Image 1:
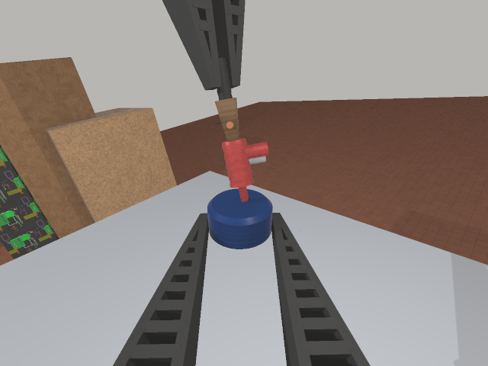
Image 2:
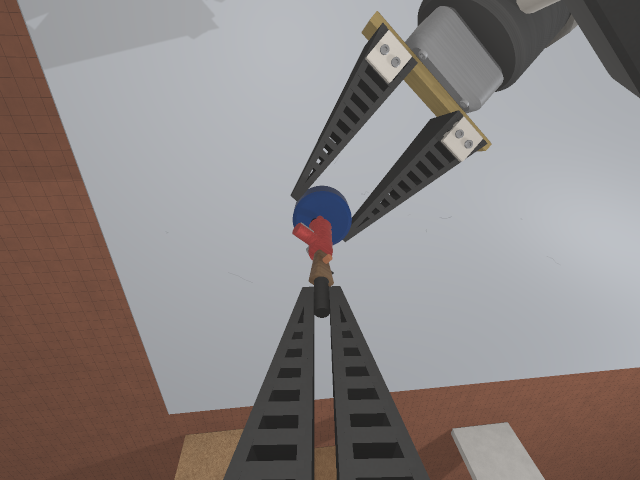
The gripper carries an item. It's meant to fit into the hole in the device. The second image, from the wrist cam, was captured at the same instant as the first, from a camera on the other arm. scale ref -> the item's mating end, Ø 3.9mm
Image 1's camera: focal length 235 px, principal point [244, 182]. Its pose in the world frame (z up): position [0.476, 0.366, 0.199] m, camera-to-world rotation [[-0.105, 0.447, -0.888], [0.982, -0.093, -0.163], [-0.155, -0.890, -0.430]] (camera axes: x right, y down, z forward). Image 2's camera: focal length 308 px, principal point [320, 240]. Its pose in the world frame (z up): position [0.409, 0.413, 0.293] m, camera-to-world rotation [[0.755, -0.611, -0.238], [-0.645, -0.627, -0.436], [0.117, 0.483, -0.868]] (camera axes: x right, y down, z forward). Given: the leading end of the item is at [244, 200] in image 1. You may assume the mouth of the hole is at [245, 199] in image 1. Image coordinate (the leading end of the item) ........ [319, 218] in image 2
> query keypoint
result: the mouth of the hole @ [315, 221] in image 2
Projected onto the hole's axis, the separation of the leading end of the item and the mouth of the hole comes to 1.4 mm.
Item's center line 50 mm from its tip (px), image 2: [321, 285]
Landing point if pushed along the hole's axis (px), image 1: [244, 202]
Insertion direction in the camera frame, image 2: [-0.01, -0.38, 0.93]
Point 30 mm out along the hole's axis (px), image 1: [245, 142]

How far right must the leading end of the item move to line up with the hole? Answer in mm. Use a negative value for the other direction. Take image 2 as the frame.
-3

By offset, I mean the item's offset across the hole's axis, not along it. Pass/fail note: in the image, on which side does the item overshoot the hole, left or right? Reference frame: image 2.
Right
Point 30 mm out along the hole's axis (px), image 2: [315, 243]

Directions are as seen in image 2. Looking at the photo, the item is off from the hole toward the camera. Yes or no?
Yes

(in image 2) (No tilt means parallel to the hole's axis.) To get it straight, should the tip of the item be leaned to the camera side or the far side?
Lean it 15° to the far side.

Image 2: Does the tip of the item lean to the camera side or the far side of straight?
It leans to the camera side, by 15°.
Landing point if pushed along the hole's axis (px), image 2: [319, 217]
